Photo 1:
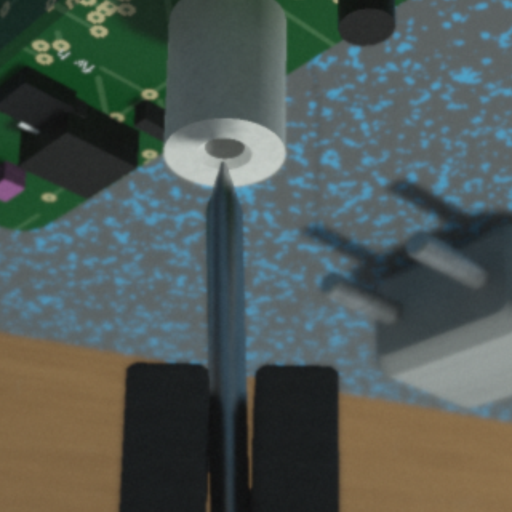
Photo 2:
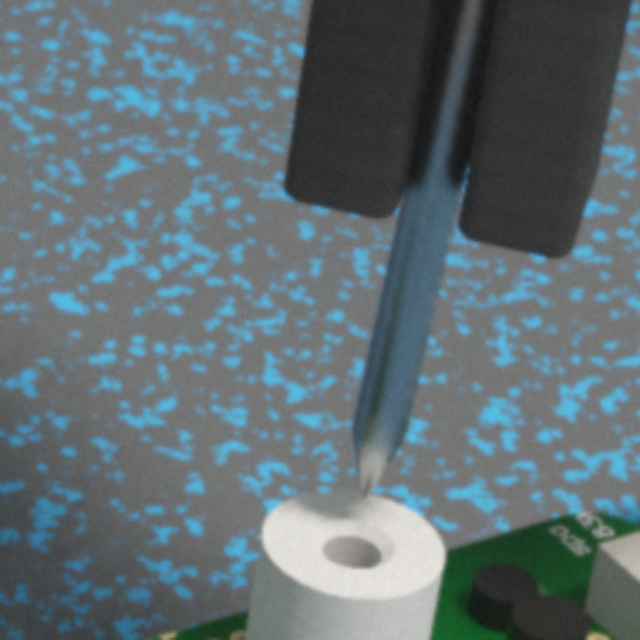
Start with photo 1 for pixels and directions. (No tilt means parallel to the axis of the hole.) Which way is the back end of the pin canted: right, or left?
It's canted right.
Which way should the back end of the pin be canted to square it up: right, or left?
It should be canted left.
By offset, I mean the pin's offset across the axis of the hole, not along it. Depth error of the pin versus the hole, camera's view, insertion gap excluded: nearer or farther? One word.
nearer
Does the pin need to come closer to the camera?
No.
